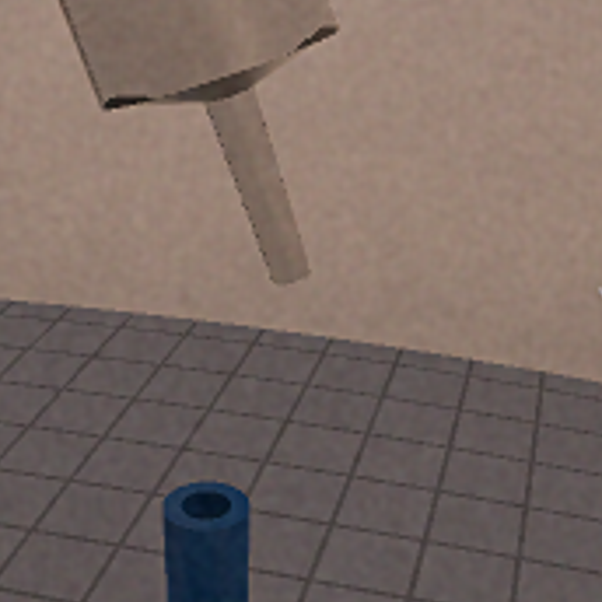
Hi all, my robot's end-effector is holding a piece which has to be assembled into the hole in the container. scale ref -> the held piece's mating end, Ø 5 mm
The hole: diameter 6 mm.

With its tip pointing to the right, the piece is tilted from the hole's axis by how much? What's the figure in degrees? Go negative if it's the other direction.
20
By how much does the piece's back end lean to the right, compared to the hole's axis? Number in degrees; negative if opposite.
-20
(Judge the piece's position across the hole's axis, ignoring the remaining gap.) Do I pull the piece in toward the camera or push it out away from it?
Push it out away from the camera, 3.2 mm.
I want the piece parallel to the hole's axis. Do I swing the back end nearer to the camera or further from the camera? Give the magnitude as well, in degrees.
4° nearer
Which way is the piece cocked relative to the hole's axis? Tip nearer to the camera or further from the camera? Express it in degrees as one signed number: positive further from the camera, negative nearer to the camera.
-4
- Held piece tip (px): (292, 276)
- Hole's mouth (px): (206, 505)
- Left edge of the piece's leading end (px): (273, 282)
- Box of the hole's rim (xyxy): [180, 491, 231, 519]
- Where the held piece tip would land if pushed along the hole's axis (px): (282, 521)
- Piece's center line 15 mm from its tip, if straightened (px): (298, 133)
